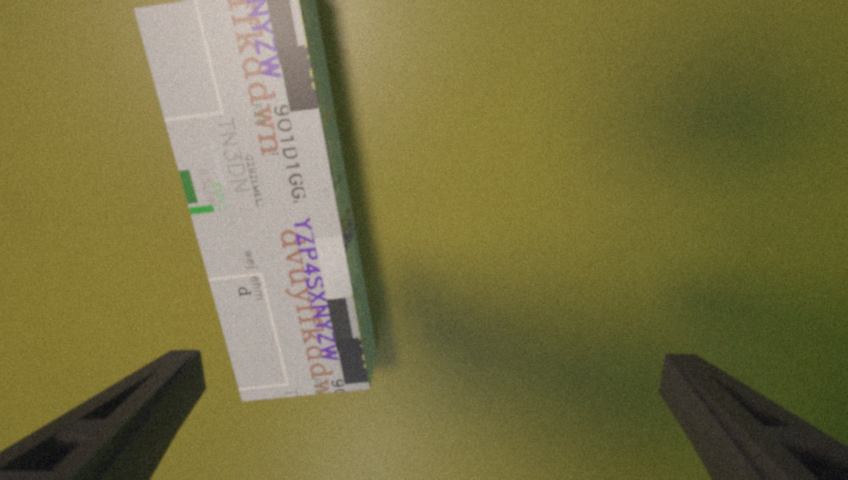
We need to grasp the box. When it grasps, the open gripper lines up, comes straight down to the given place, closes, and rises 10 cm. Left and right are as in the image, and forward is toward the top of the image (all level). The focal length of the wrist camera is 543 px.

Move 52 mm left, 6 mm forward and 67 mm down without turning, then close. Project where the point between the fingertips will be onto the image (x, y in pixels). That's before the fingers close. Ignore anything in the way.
(254, 223)

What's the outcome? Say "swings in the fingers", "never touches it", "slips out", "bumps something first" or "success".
never touches it

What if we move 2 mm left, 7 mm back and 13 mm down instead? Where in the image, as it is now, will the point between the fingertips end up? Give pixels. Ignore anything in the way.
(421, 365)
